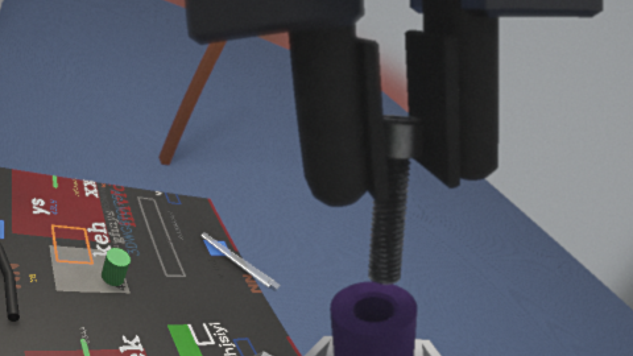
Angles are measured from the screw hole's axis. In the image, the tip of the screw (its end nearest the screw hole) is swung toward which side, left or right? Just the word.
left
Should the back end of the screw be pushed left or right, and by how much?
Left, 3°
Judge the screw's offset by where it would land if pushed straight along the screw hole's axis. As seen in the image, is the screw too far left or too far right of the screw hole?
Too far right
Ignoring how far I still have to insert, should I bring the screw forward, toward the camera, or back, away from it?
I should bring it forward.
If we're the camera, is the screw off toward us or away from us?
away from us
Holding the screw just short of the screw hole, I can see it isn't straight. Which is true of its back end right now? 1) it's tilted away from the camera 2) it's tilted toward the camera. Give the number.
1
